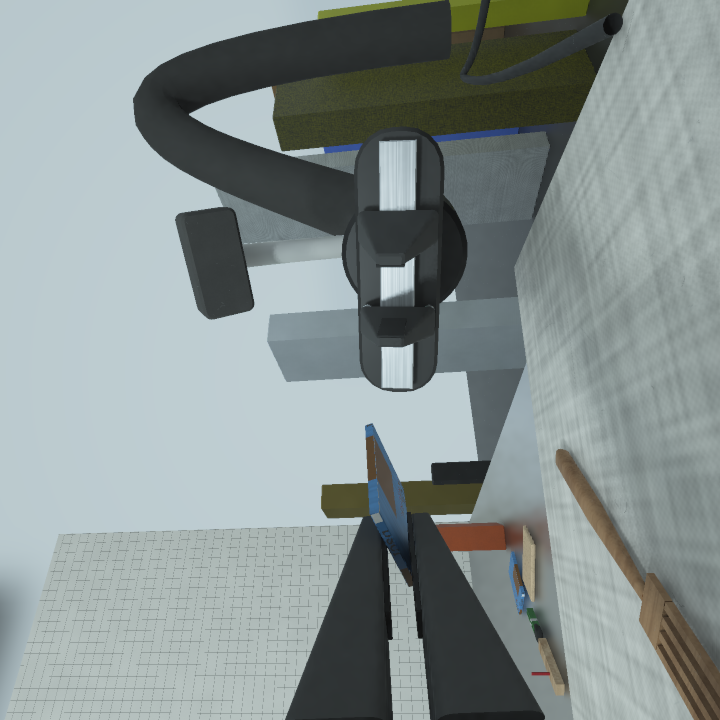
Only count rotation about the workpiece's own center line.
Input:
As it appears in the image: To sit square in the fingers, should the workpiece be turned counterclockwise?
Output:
No
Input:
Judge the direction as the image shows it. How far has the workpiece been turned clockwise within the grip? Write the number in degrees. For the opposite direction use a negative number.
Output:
-17
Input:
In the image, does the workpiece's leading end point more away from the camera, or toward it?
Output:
Away
